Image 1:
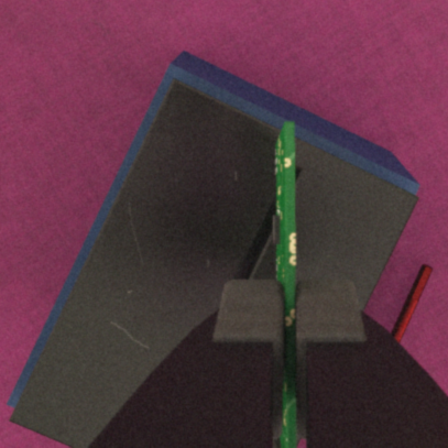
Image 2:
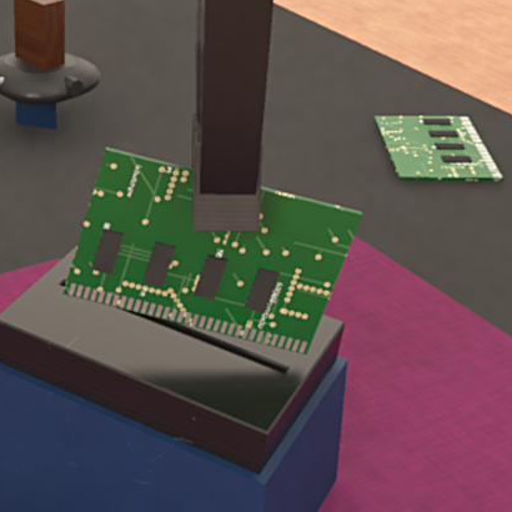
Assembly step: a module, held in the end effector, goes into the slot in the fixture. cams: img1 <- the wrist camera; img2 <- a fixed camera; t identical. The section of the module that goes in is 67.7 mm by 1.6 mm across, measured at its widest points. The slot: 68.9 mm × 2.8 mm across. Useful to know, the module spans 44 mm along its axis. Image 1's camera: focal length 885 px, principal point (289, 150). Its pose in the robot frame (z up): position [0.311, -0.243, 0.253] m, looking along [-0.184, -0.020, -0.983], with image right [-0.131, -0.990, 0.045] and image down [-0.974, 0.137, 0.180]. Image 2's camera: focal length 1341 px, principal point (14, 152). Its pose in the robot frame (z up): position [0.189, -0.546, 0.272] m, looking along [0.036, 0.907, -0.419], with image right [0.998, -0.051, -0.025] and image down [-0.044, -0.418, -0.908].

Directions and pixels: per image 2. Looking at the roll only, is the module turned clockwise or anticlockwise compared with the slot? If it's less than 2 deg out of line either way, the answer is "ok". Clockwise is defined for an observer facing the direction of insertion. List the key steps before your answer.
Across its leading end, its midline runs from (67, 293) to (301, 352)
Matched to the slot, that would run from (81, 270) to (295, 379)
So it's rolled about 26° anticlockwise
Answer: anticlockwise
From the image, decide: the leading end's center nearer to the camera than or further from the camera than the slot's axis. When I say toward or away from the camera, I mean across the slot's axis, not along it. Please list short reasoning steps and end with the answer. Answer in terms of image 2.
Image 2: leading end at (184, 323), slot at (169, 324)
Image 1: leading end at (280, 306), slot at (226, 310)
Let g be the gap along the axis, d the offset away from image 2's camera, and s the offset to the right in image 2
s ≈ 4.0 mm
In image 2 it looks 0.9 mm out along the axis: 0.82 g + 0.57 d = 0.9
In image 1 it looks 11.2 mm across the axis (right is positive): -0.98 d + 0.2 s = 11.2
Solving: g = 8.5 mm, d = -10.6 mm
Answer: nearer
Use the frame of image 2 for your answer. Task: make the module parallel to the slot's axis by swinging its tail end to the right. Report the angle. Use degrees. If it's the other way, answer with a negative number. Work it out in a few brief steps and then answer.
Leading end at (184, 323)
20 mm back along its center line: (206, 261)
If it were straight, that would be at (195, 260)
The difference has a component of 11.4 px to the right
At about 3.85 px/mm, that's 11.4 / 3.85 = 3.0 mm
Its tail end leans asin(3.0 / 20) = 9° that way, so its leading end points to the left
Answer: -9
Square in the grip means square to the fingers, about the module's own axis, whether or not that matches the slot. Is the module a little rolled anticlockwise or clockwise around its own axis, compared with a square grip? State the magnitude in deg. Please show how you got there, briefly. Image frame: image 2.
Across its leading end, its midline runs from (67, 293) to (301, 352)
Square in the fingers, that would run from (67, 293) to (301, 352)
So it's rolled about 0°
Answer: 0 deg
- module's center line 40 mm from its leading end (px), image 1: (289, 329)
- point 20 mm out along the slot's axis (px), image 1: (229, 336)
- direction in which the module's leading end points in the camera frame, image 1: [-0.05, 0.08, 1.00]
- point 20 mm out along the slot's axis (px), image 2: (179, 264)
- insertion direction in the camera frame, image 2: [-0.07, 0.88, 0.47]
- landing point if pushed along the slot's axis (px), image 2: (180, 348)
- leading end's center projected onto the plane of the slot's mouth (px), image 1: (277, 296)
